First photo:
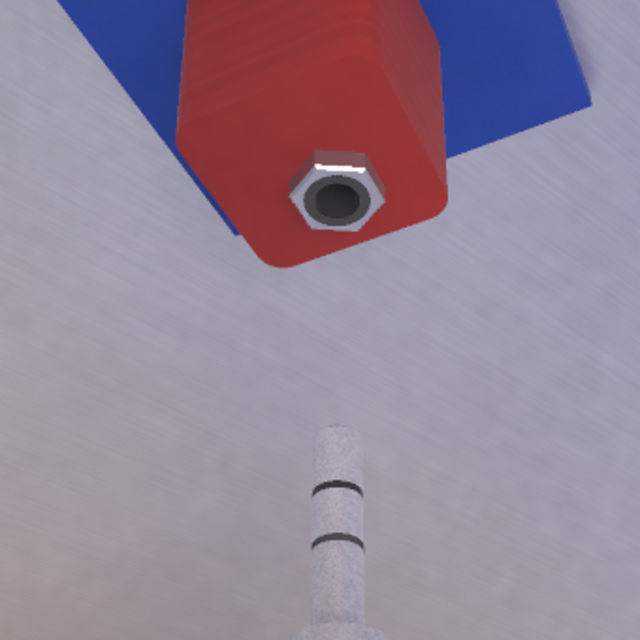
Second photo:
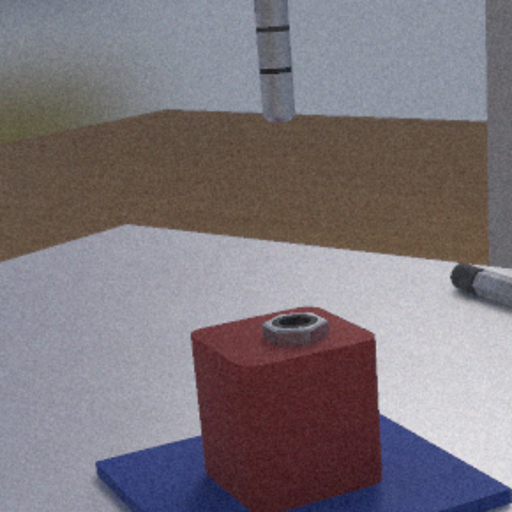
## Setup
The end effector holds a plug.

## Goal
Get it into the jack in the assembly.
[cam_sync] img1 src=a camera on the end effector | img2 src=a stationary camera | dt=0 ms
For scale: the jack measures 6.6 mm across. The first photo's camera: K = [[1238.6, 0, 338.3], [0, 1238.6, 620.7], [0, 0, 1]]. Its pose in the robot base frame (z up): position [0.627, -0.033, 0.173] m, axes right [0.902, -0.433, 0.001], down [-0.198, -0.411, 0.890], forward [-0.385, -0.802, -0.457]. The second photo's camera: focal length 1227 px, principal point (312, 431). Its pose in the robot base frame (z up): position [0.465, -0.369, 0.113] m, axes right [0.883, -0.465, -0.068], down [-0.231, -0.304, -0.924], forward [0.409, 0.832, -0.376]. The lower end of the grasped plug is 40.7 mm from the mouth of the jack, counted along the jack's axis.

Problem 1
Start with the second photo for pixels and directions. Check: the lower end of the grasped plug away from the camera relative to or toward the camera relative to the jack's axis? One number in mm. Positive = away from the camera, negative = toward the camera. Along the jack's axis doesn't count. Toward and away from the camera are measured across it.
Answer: 0.0
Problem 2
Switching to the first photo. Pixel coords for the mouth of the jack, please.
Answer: (337, 201)
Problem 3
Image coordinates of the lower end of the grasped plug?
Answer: (337, 435)
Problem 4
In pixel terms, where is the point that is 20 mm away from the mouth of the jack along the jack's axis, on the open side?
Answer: (337, 309)
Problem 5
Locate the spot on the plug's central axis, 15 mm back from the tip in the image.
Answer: (337, 535)
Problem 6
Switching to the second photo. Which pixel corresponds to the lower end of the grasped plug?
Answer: (279, 120)
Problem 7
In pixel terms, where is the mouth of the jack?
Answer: (294, 321)
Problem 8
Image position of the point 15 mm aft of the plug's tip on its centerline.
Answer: (273, 39)
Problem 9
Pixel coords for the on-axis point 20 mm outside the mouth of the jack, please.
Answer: (287, 225)
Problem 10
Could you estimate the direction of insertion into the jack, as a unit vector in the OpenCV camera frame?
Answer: [0.07, 0.92, 0.38]
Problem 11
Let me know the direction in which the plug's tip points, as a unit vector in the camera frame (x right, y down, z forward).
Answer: [0.06, 0.92, 0.38]
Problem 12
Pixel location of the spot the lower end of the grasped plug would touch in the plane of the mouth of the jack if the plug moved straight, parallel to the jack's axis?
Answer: (294, 321)
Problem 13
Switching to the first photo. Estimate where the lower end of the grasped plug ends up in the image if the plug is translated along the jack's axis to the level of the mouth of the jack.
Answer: (337, 201)
